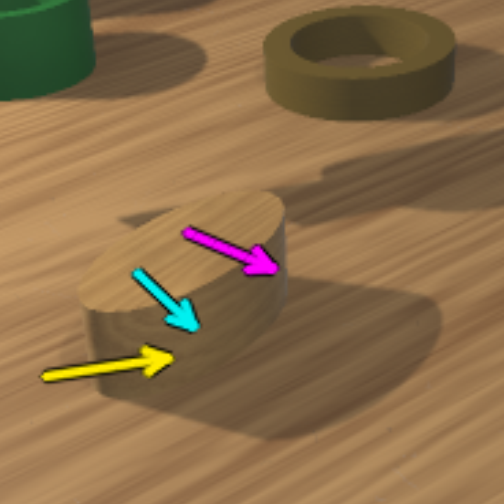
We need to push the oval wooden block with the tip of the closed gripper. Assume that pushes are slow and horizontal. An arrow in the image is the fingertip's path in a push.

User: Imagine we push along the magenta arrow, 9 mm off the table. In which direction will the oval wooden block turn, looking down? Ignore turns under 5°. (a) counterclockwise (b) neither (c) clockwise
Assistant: c
